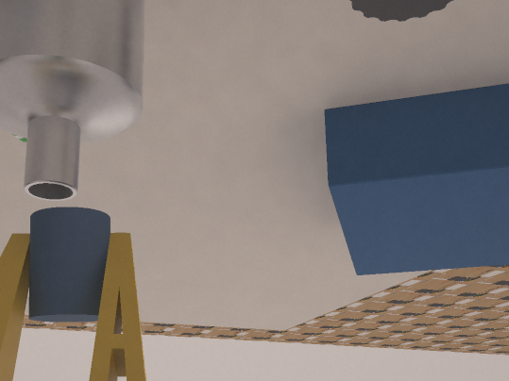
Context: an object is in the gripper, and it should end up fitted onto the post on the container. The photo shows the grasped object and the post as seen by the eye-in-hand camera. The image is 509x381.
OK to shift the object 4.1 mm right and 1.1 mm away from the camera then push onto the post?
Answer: Not yet. That move goes the wrong way. Swing the object's tail end 2.5° left and 5.6° towards the camera, pivoting on its leading end. Move the object 4.1 mm left and 1.1 mm away from the camera. Then guide it straight on.

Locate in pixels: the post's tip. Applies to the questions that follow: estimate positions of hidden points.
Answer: (50, 191)

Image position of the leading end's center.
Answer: (70, 216)

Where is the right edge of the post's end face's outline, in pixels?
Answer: (77, 193)

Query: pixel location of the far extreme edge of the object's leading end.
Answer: (69, 225)

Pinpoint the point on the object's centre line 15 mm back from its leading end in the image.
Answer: (70, 293)

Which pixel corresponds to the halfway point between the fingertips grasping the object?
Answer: (72, 240)

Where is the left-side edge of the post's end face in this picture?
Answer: (23, 189)

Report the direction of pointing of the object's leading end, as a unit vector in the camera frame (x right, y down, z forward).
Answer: [-0.02, -0.99, 0.15]

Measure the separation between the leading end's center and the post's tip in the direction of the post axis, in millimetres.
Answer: 5.3 mm

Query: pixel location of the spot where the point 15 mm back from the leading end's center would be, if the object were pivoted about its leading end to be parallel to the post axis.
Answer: (67, 291)
